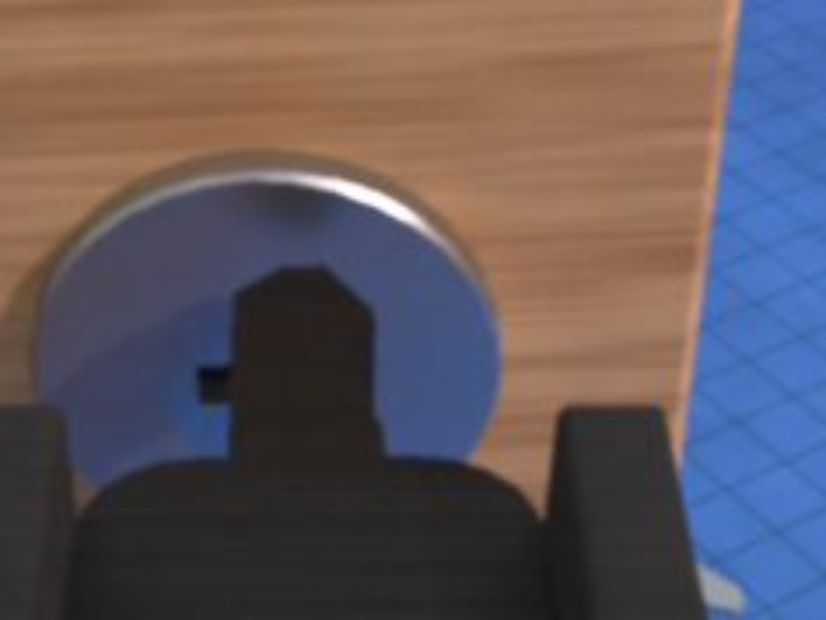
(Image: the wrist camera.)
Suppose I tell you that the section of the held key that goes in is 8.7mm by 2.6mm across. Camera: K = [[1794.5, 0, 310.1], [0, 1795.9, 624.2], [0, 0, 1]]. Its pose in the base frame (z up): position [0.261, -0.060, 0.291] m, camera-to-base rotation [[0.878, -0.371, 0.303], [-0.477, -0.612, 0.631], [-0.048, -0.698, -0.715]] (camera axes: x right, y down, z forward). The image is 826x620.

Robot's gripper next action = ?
Twist the held key 3° counterclockwise, as seen from its tail end. Shift the held key 2 mm left and 11 mm farther from the camera. Then guide it straight in.

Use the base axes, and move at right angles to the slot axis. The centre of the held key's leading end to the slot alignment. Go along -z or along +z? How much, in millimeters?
-z, 10 mm

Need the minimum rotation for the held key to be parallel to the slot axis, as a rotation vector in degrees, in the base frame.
[1, -1, 0]

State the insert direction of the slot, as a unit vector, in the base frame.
[0.47, 0.88, 0.00]

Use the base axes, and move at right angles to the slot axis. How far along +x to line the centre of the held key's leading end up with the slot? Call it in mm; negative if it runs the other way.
-3

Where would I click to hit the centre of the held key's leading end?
(304, 283)

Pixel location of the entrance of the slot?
(266, 382)

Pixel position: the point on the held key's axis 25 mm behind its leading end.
(309, 554)

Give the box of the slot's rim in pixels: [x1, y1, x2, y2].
[194, 359, 336, 404]

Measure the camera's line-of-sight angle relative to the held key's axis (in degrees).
33°

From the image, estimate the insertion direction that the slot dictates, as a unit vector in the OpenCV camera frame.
[-0.01, -0.72, 0.70]

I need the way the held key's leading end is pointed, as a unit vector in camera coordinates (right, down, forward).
[-0.01, -0.70, 0.72]

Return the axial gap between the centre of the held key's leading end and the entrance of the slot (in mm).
4 mm

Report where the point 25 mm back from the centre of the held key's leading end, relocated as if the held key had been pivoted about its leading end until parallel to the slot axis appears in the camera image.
(306, 563)

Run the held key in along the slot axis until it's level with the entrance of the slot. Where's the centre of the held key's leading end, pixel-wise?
(304, 248)

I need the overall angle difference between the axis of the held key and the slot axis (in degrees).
1°
